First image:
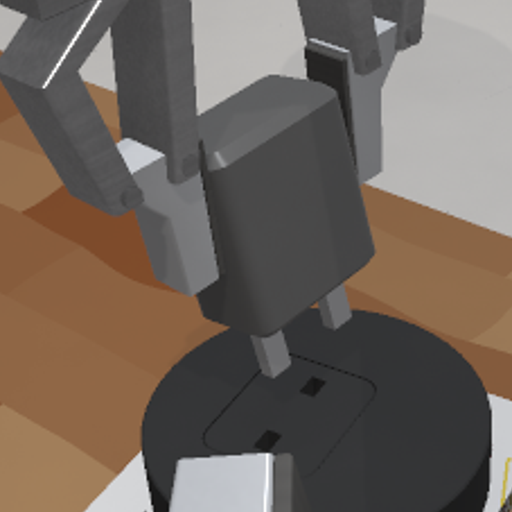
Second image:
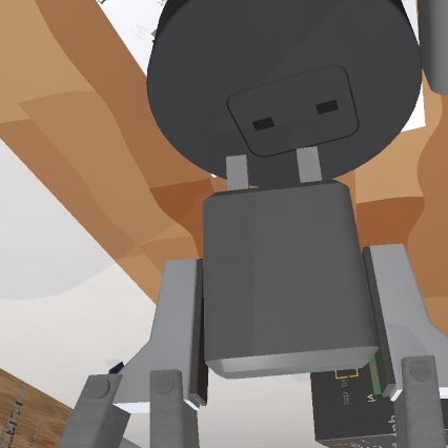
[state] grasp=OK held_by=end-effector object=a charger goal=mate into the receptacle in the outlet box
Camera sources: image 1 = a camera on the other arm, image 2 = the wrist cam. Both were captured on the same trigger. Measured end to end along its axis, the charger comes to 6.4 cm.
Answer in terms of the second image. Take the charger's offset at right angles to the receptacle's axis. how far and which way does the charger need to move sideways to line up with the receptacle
8.2 mm right

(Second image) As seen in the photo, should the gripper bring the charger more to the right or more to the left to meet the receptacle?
It should bring it more to the right.

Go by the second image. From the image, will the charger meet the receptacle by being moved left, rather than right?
No

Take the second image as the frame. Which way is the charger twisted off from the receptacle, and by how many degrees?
Clockwise, 13°

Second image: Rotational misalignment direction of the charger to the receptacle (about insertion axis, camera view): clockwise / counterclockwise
clockwise

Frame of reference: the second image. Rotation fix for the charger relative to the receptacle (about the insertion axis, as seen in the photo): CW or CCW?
CCW

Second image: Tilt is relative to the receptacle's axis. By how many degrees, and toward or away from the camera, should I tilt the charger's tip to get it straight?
12 degrees, away from the camera.

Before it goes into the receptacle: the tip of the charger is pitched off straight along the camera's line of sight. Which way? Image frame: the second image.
Toward the lens

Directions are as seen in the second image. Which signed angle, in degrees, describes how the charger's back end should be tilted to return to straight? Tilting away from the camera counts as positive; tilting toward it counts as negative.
-12°

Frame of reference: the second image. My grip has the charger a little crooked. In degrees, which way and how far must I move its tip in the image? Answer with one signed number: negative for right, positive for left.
-3°

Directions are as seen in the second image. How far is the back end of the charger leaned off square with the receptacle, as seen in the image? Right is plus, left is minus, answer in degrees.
3°

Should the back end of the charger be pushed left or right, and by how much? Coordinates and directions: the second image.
Left, 3°
